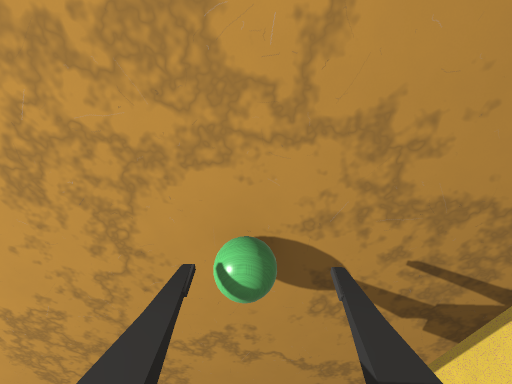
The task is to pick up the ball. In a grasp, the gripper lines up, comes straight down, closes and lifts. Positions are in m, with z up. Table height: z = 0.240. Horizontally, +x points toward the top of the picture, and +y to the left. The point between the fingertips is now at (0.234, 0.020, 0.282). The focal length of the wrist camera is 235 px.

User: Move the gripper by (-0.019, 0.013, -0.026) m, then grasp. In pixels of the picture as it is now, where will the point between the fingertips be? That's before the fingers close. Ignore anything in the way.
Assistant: (246, 259)

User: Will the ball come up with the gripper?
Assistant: Yes.
